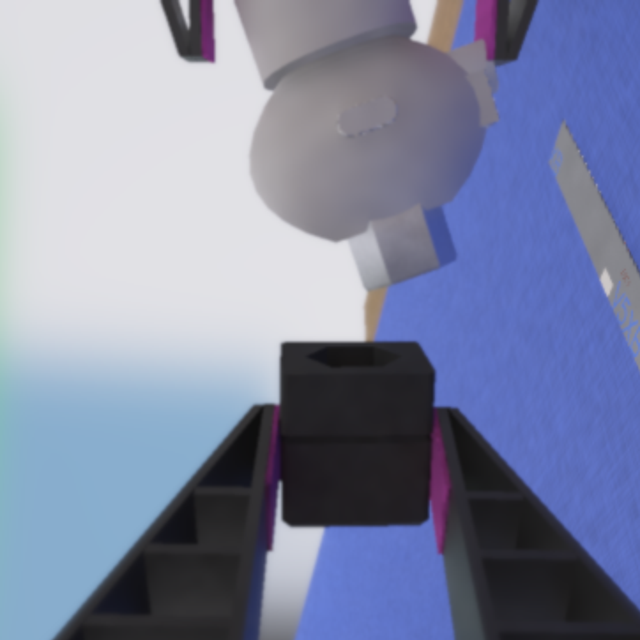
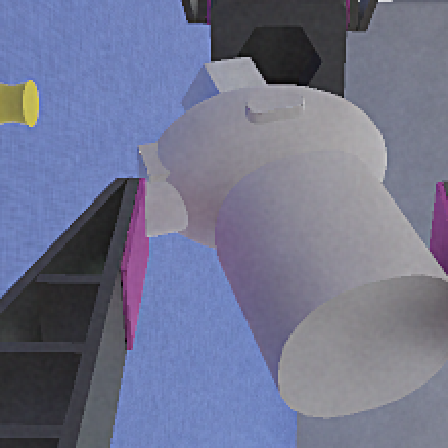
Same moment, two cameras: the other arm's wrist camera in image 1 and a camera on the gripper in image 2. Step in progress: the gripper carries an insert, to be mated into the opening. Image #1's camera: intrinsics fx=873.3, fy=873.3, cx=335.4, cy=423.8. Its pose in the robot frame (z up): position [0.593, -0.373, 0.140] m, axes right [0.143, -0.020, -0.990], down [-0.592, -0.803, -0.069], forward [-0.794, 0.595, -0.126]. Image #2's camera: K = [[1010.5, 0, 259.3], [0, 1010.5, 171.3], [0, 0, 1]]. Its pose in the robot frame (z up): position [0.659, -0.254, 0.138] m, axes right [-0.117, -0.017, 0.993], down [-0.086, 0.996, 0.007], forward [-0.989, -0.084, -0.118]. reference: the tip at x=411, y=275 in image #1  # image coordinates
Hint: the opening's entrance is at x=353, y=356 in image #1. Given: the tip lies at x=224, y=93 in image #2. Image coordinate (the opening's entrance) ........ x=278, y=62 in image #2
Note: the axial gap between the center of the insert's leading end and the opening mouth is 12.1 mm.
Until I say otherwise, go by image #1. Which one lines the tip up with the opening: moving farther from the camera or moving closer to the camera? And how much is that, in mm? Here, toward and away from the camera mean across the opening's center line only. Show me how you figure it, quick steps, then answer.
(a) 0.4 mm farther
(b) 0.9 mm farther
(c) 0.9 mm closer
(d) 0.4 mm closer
Image #1: tip at x=411, y=275, opening at x=353, y=356
Image #2: tip at x=224, y=93, opening at x=278, y=62
Let g be the gap along the axis, d the offset away from image #1's camera, and s the offset to the right in image #1
s ≈ 8.3 mm
In image #1 it looks 11.8 mm out along the axis: 0.97 g + 0.24 d - 0.01 s = 11.8
In image #2 it looks 4.6 mm out along the axis: 0.4 g + 0.91 d - 0.12 s = 4.6
Solving: g = 12.0 mm, d = 0.9 mm
Answer: c
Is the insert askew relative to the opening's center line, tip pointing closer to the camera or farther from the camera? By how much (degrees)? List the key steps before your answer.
If it were straight, the insert would be seen about 81° from end-on
It's seen about 87° from end-on
Its rear end leans 87 - 81 = 6° farther from the camera, so its tip points closer to the camera
Answer: Closer, 6°
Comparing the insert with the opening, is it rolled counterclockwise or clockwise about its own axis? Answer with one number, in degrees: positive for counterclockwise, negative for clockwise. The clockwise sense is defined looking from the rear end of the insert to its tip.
-1
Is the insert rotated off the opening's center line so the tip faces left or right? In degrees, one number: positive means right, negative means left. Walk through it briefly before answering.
Tip at x=411, y=275
30 mm back along its center line: x=343, y=70
If it were straight, that would be at x=419, y=53
The difference has a component of 75.3 px left
At about 7.27 px/mm, that's 75.3 / 7.27 = 10.4 mm
Its rear end leans asin(10.4 / 30) = 20° that way, so its tip points right
Answer: 20
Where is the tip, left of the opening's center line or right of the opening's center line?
Right
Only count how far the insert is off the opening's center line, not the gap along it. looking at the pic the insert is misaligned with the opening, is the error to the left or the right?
to the right
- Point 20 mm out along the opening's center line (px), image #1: x=355, y=220
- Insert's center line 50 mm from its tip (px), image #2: x=352, y=315
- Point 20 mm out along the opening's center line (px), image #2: x=279, y=117
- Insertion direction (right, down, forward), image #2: [0.01, -0.50, 0.87]
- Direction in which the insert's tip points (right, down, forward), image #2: [-0.33, -0.58, 0.75]
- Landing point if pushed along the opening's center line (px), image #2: x=227, y=61
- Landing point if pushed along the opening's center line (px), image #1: x=408, y=356
